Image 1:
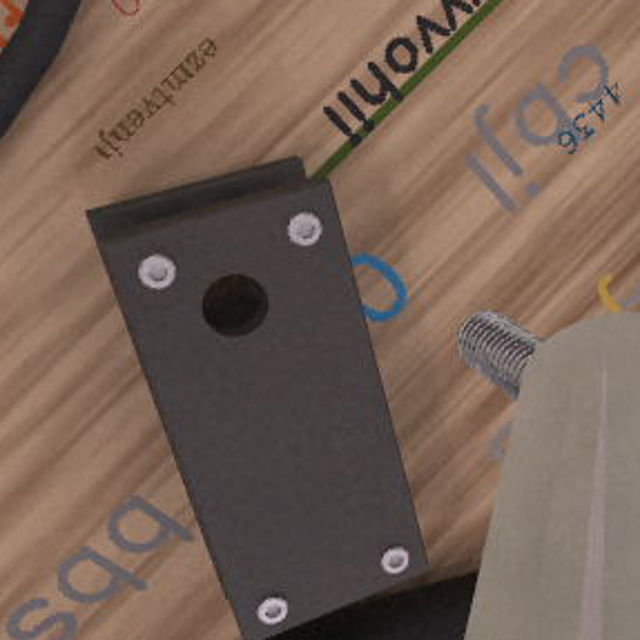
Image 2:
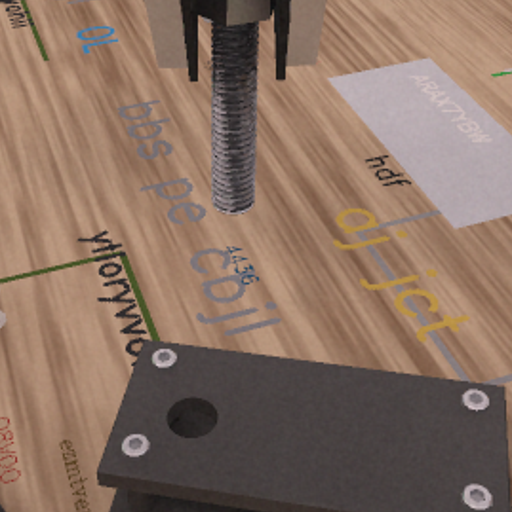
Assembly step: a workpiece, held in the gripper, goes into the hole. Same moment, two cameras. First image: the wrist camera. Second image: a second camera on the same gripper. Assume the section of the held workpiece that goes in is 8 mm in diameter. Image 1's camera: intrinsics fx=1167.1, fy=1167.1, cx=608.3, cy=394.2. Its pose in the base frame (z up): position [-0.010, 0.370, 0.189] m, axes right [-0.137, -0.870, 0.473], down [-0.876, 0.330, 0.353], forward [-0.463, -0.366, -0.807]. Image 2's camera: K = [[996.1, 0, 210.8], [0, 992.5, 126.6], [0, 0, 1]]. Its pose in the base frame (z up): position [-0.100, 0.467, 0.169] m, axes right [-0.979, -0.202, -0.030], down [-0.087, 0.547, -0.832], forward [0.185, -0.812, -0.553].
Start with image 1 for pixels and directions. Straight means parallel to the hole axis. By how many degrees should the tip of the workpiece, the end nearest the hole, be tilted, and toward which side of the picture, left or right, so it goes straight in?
3° to the right

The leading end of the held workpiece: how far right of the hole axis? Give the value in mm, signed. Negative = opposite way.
+25.2

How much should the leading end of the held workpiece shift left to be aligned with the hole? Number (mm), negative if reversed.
+25.2
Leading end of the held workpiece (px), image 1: [483, 337]
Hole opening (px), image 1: [235, 305]
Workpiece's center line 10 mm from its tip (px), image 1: [519, 363]
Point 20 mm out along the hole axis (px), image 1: [269, 351]
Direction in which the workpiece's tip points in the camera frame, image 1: [-0.52, -0.35, 0.78]
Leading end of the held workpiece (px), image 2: [233, 203]
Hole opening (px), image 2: [192, 417]
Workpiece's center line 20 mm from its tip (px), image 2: [234, 108]
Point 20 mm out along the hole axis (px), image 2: [187, 337]
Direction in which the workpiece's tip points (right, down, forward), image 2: [0.00, 0.86, 0.52]
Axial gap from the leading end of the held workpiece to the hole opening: 29.7 mm
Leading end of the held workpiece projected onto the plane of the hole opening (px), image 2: [235, 321]
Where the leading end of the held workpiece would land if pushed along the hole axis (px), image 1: [406, 275]
